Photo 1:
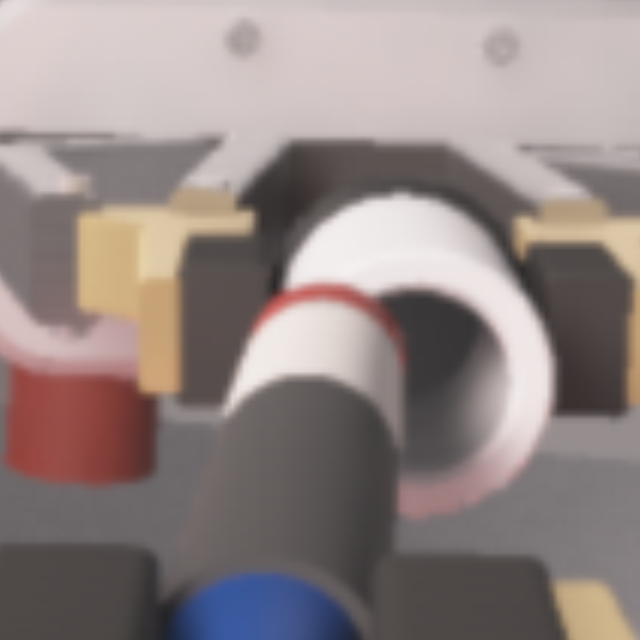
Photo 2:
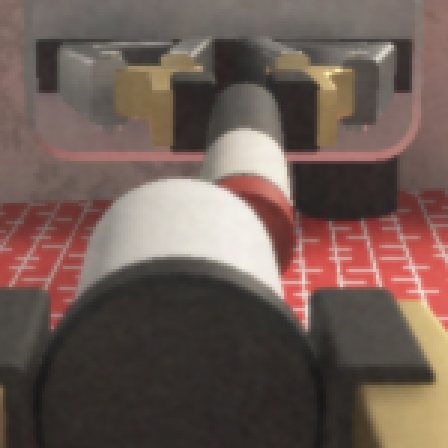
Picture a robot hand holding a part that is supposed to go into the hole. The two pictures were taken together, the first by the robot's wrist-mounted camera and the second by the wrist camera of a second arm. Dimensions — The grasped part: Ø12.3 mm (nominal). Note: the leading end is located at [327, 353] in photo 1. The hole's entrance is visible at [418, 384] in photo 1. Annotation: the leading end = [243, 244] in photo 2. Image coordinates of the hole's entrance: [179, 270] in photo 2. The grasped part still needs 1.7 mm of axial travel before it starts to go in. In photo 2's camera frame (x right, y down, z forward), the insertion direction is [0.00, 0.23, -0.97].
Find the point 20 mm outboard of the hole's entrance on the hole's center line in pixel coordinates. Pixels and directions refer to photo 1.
[431, 436]
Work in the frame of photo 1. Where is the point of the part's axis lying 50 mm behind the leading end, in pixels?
[298, 501]
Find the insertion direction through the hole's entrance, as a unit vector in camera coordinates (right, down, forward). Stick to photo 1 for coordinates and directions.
[0.00, -0.20, 0.98]
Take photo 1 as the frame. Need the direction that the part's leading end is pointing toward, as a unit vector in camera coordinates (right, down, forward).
[0.05, -0.20, 0.98]
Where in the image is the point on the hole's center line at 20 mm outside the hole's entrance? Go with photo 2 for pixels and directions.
[179, 225]
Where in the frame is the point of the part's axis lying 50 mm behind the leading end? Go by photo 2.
[244, 156]
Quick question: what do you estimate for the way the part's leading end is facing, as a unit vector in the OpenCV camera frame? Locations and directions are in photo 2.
[-0.05, 0.22, -0.97]
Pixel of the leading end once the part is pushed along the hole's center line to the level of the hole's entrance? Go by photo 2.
[244, 248]
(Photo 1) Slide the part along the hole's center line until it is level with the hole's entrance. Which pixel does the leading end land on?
[327, 350]
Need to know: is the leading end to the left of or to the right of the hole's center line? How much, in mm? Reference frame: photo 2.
right, 7.7 mm
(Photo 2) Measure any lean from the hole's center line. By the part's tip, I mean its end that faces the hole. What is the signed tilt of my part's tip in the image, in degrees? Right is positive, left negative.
-3°
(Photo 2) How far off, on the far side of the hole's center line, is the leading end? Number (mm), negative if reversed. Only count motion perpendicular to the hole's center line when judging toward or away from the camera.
-2.0
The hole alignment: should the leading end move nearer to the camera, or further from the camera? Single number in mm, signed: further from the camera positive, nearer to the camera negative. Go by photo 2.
2.0
